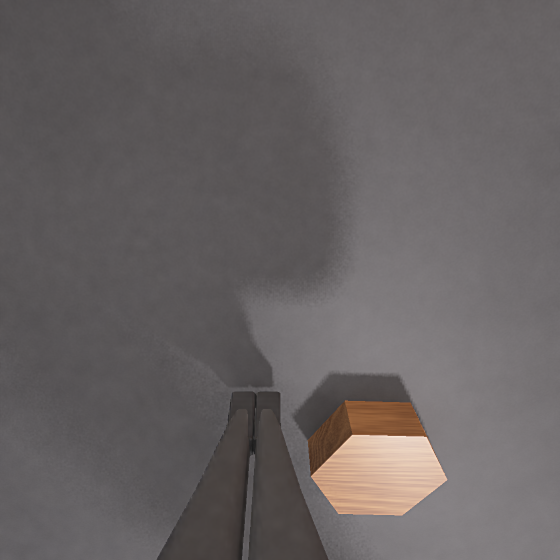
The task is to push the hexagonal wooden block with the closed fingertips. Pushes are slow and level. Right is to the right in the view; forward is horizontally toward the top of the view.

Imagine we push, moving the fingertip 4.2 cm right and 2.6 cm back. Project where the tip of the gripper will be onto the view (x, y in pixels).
[352, 445]

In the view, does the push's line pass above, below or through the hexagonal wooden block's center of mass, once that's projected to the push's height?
Through it

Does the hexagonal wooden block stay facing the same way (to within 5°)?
Yes
